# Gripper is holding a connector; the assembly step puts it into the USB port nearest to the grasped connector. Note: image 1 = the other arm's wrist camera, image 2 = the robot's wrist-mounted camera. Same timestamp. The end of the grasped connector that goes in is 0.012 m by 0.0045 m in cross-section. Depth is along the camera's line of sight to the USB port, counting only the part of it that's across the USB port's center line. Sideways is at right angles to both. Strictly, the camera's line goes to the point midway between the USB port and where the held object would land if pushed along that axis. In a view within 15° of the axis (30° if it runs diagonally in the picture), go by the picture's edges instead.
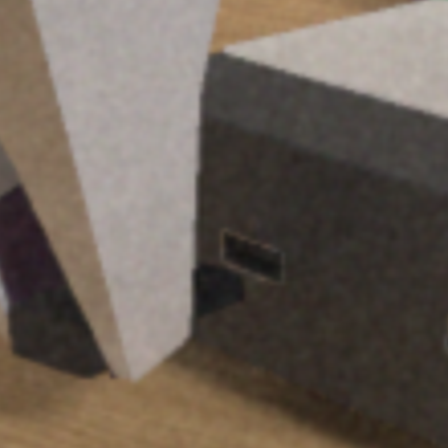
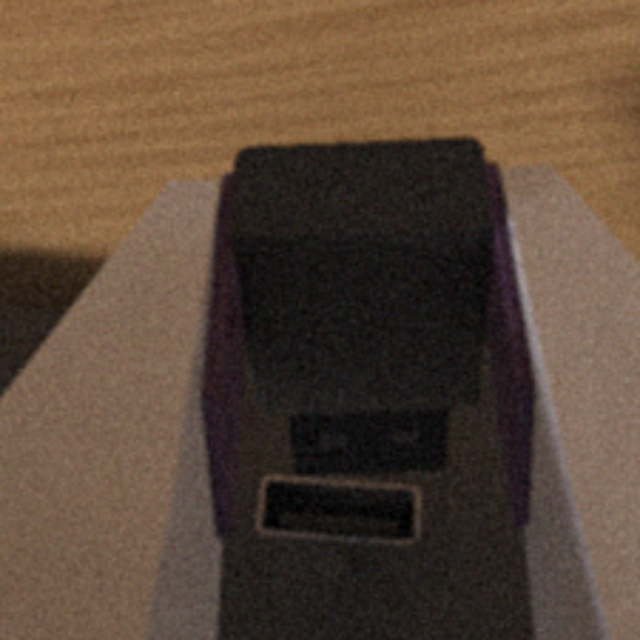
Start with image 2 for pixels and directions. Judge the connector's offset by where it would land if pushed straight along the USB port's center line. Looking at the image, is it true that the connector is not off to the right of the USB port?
No
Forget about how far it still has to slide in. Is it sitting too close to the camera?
No
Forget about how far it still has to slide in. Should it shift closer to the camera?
Yes
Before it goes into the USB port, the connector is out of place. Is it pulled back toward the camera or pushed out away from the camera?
Pushed out
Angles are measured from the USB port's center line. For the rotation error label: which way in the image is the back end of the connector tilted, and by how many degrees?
Left, 3.9°
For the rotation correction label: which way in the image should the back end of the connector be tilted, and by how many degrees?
Right, 3.9°
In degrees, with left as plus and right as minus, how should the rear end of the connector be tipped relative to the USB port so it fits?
-3.9°
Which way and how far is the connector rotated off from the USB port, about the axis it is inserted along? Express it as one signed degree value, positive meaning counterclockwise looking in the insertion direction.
+5.1°
